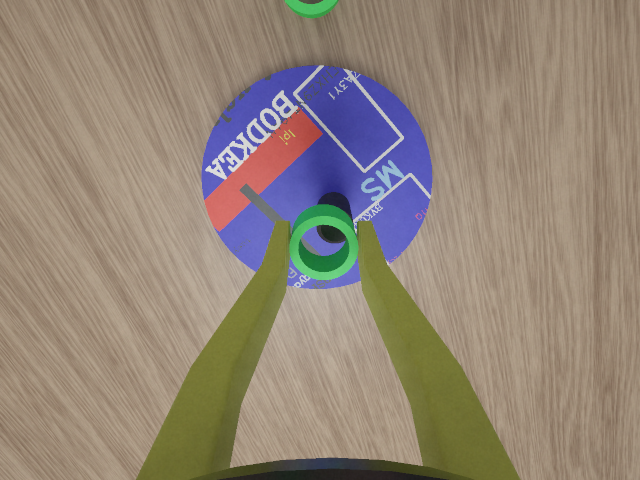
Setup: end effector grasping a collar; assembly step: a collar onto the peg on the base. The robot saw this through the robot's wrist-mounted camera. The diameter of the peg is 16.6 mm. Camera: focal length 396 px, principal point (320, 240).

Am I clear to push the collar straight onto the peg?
No. Tilt the collar's tail end 4° farther from the camera, pivoting on its leading end. Shift the collar 5.2 mm right. Then slide it straight on.
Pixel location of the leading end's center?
(323, 234)
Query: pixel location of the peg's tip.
(335, 228)
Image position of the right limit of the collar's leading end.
(354, 232)
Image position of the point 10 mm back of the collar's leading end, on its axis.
(323, 242)
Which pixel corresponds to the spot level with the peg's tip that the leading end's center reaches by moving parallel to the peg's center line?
(323, 228)
